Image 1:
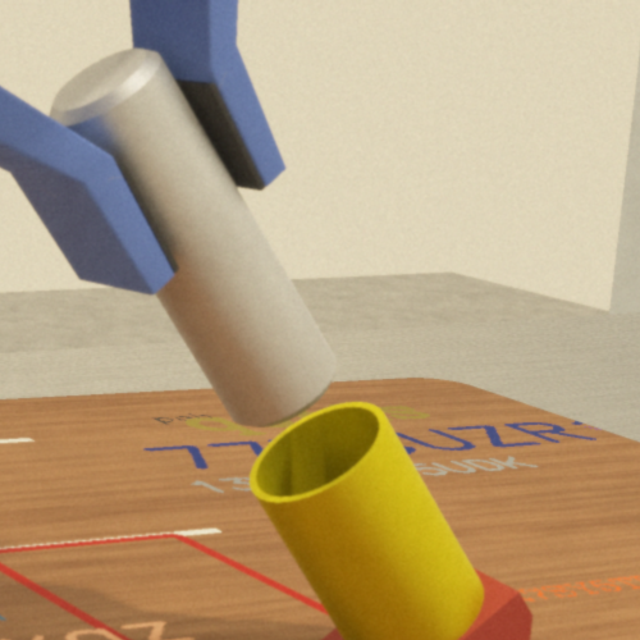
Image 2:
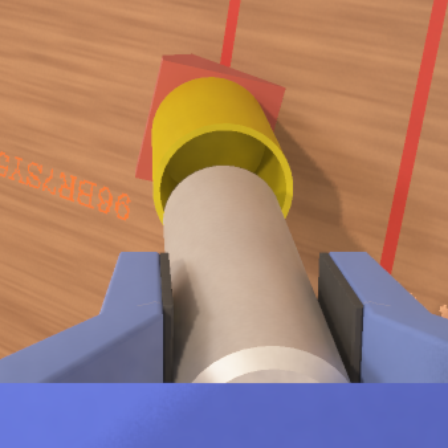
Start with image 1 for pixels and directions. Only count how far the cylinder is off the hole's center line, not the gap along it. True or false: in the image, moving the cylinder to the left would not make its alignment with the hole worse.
True
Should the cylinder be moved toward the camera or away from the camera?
toward the camera
